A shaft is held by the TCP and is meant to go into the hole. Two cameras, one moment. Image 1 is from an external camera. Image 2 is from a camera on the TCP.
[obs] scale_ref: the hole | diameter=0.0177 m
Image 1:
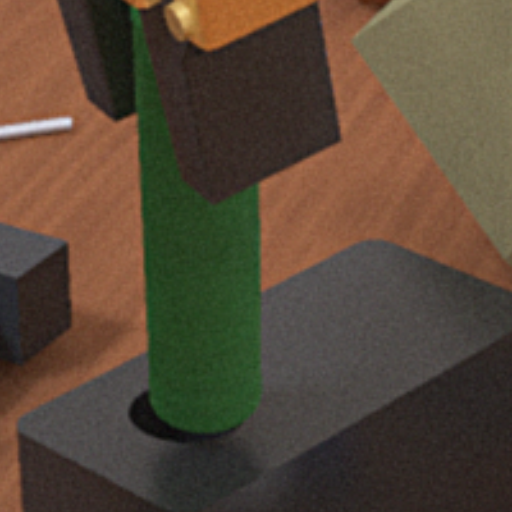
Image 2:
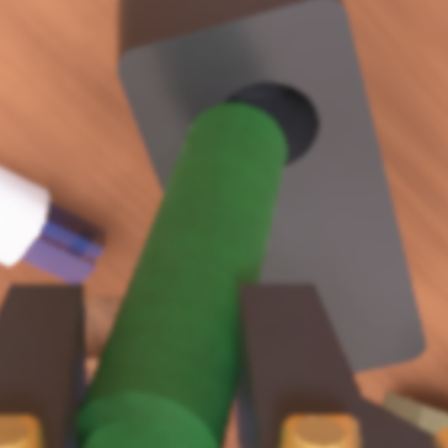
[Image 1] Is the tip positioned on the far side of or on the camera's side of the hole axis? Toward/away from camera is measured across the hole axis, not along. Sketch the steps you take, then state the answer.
Image 1: tip at [205, 401], hole at [188, 411]
Image 2: tip at [237, 143], hole at [265, 127]
Let g be the gap along the axis, d the offset away from image 1's camera, and s the offset to the right in image 1
s ≈ 2.6 mm
In image 1 it looks 1.3 mm out along the axis: 0.86 g + 0.52 d = 1.3
In image 2 it looks -5.1 mm across the axis (right is positive): 0.77 d - 0.63 s = -5.1
Solving: g = 4.2 mm, d = -4.5 mm
Final answer: camera's side

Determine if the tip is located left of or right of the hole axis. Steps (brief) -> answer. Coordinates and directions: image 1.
Tip at [205, 401], hole at [188, 411]
Gap along the axis ≈ 4.2 mm
Pushed straight in, it lands at [206, 426]
Its miss has a component of 17.9 px right
Scale that way ≈ 6.78 px/mm
Offset = 17.9 / 6.78 = 2.6 mm
Final answer: right

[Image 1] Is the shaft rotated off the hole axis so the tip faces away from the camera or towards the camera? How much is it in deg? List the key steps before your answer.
Tip at [205, 401]
30 mm back along its center line: [201, 249]
If it were straight, that would be at [201, 218]
The difference has a component of 24.7 px towards the camera
At about 3.28 px/mm, that's 24.7 / 3.28 = 7.5 mm
Its tail end leans asin(7.5 / 30) = 14° that way, so its tip points away from the camera
Final answer: 14° away
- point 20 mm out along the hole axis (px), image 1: [185, 292]
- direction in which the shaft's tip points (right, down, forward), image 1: [0.03, 0.78, 0.63]
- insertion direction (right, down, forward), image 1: [0.03, 0.91, 0.41]
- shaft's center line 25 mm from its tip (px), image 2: [213, 223]
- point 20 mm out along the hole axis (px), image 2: [279, 201]
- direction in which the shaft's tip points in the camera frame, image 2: [0.20, -0.43, 0.88]
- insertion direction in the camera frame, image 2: [-0.03, -0.54, 0.84]
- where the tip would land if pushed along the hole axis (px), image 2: [235, 129]

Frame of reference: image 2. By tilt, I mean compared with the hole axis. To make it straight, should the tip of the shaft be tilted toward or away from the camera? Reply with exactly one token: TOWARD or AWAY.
TOWARD

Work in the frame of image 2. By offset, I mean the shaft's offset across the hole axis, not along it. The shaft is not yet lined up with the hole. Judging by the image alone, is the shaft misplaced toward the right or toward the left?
Toward the left

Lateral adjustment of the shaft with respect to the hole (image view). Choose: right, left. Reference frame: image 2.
Right
